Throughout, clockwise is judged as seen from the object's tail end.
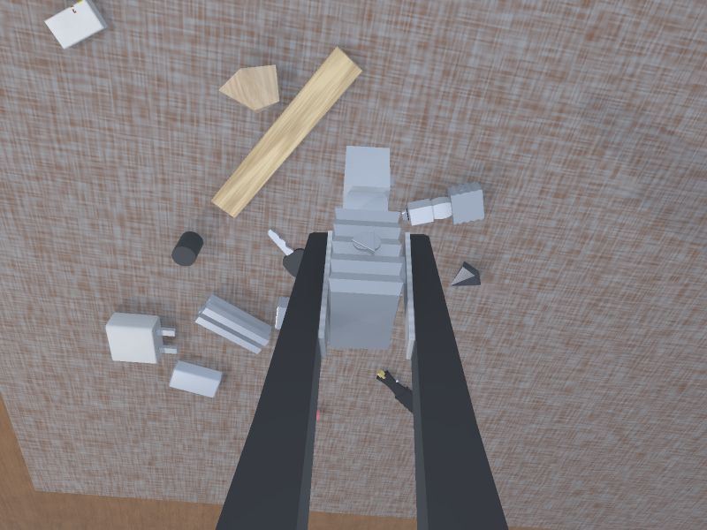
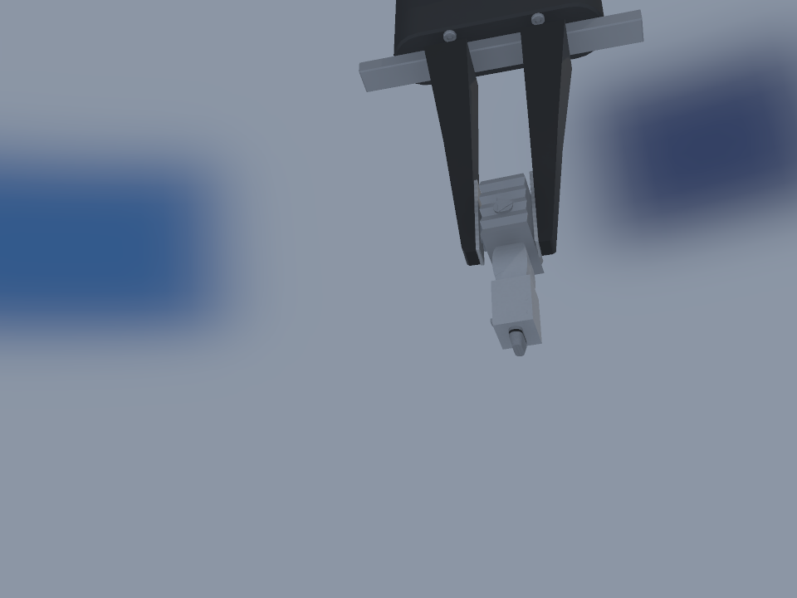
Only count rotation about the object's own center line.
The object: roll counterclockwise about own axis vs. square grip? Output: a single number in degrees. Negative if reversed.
-3
